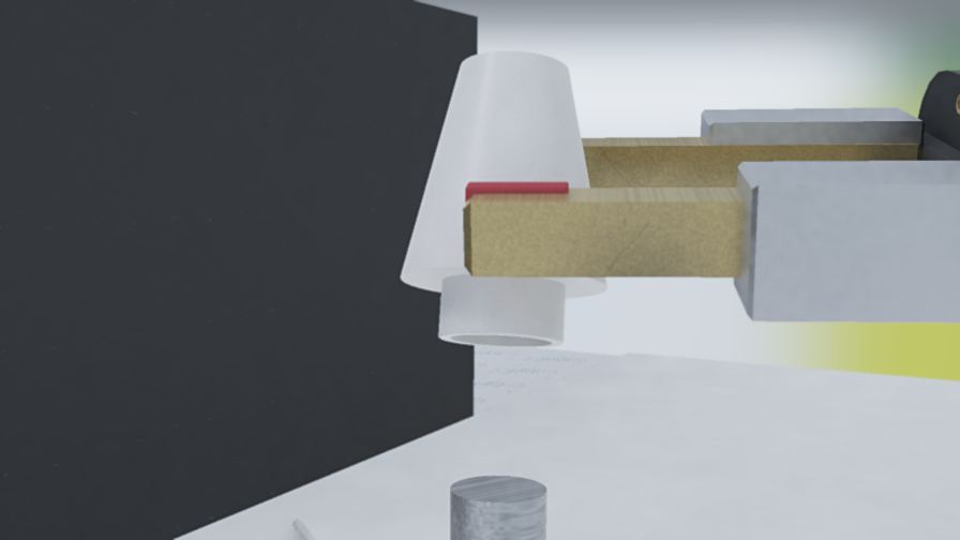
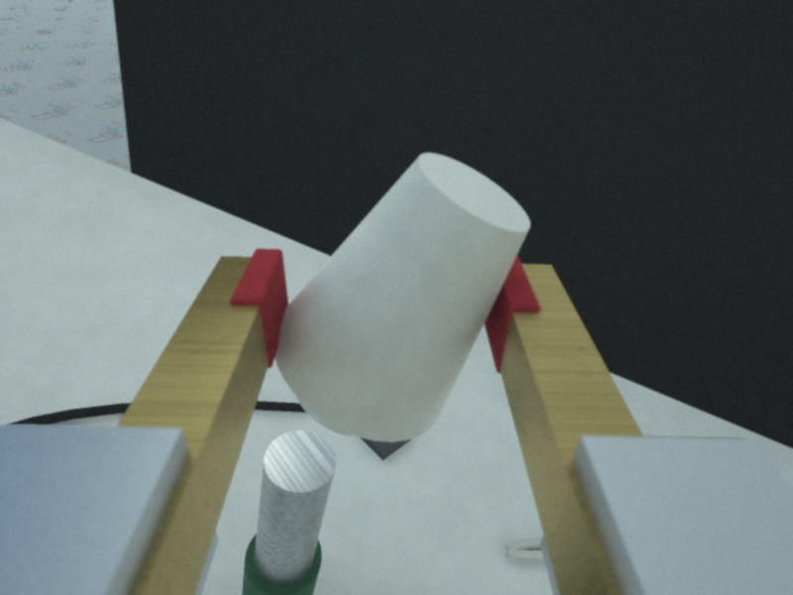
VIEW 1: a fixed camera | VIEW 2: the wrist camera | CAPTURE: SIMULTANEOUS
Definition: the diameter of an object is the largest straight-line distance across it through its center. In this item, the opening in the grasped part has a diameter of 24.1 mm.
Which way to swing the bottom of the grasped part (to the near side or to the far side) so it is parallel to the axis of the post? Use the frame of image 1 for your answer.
Far side
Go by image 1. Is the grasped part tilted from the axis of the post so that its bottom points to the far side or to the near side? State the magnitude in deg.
Near side, 15°
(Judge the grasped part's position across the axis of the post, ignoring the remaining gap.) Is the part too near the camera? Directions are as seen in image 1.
No
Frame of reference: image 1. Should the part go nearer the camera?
Yes
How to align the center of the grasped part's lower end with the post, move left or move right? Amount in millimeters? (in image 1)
0 mm
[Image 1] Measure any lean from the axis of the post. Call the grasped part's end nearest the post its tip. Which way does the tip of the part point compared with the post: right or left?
Left
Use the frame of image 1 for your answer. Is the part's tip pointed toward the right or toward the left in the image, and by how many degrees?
Toward the left, 2°
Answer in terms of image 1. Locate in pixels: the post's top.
(498, 488)
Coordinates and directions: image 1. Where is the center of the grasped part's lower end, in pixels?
(501, 340)
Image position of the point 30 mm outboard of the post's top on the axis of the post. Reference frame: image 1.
(500, 359)
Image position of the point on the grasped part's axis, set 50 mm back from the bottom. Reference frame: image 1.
(511, 135)
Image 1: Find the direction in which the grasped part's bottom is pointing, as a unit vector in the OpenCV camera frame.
[-0.05, 0.98, -0.17]
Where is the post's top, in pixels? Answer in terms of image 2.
(300, 459)
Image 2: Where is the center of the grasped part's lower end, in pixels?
(343, 390)
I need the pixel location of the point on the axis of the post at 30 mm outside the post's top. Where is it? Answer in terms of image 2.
(311, 394)
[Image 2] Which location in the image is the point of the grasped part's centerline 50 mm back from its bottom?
(434, 252)
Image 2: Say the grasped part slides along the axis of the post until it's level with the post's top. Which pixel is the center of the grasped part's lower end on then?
(327, 462)
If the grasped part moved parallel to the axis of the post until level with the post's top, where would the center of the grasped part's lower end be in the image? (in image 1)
(499, 478)
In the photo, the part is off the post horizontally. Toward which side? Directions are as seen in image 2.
The right side
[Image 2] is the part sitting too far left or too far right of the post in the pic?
too far right
